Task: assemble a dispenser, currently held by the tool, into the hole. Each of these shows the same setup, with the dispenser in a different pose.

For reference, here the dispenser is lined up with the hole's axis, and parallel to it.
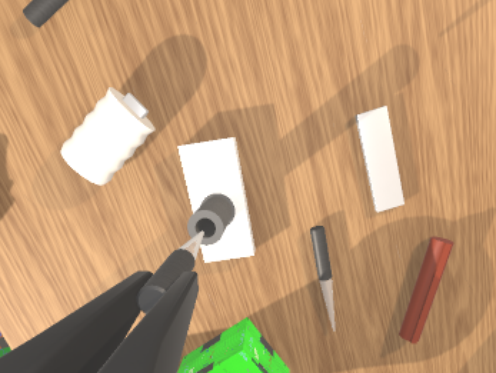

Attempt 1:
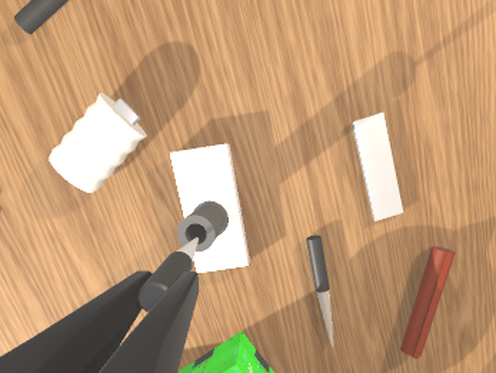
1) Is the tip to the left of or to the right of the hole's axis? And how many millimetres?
Right, 0.4 mm
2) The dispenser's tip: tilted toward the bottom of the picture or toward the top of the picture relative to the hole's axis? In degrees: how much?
0 degrees
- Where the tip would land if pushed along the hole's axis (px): (196, 239)
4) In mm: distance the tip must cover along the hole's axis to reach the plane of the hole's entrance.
Hard to tell from this far: about 0 to 8 mm. A closer look would help.
